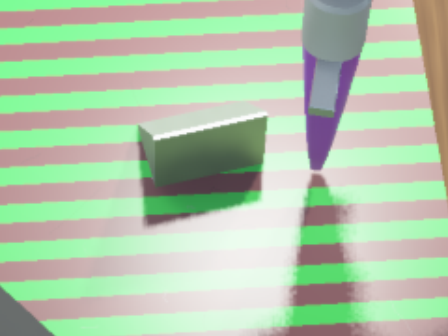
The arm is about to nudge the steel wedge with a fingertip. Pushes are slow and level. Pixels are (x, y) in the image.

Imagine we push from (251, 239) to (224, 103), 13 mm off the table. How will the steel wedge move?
It slides, and turns counterclockwise by about 55° (seen from above).
